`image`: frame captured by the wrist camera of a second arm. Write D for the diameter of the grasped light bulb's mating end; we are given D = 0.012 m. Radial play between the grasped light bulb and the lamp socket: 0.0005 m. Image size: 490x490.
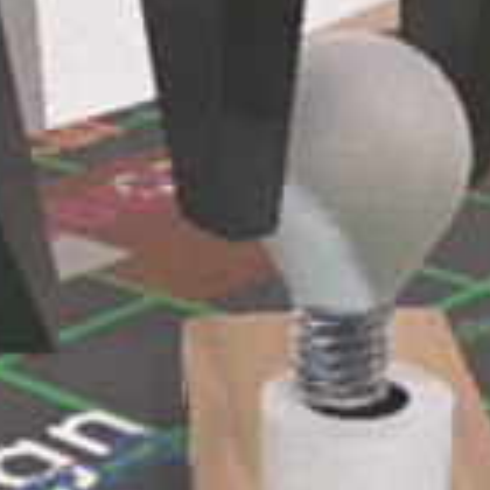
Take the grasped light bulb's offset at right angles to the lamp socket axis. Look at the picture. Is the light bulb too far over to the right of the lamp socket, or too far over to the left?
left

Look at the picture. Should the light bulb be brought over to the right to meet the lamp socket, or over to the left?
right

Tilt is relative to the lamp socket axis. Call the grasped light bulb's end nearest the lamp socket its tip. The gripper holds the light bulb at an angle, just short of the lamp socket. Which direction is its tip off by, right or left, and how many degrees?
Left, 2 degrees

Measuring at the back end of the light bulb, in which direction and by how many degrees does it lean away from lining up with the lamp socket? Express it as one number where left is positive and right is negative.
-2°

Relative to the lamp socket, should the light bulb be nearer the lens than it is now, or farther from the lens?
Farther

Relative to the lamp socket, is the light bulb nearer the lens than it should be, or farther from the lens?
Nearer

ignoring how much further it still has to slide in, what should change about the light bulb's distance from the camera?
make it farther
